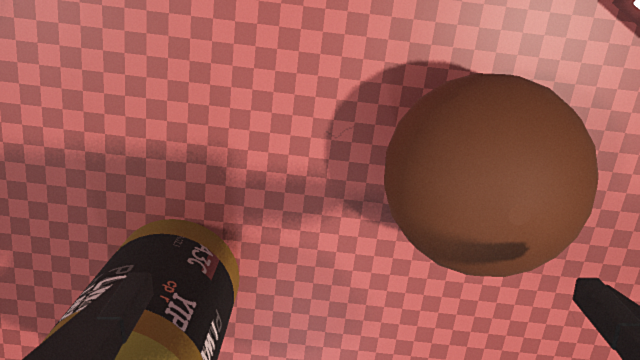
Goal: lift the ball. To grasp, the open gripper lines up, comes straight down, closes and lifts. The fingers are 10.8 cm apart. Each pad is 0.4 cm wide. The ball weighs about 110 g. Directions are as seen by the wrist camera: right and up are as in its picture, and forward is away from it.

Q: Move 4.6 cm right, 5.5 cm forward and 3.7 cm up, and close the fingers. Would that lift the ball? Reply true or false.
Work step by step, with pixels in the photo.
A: Open fingertips: (327, 151) and (626, 154)
Their height above the table: 2.5 cm
Way in: clear.
The fingers overlap it by 4.5 cm from their tips.
Width at the pads: 6.9 cm
Once gripped, the pads press on it head-on.
Weight: about 110 g
Center of mass: (484, 175), 0.5 cm horizontally from the middle of where it's gripped
The pads can hold that.
Answer: true

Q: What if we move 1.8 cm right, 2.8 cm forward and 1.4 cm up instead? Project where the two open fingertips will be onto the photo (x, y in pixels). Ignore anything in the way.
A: (239, 220) and (588, 223)

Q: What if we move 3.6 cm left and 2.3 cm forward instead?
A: (57, 268) and (416, 272)

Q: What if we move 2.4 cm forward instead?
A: (178, 268) and (534, 272)

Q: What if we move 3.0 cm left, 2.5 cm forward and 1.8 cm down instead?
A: (79, 325) and (433, 329)
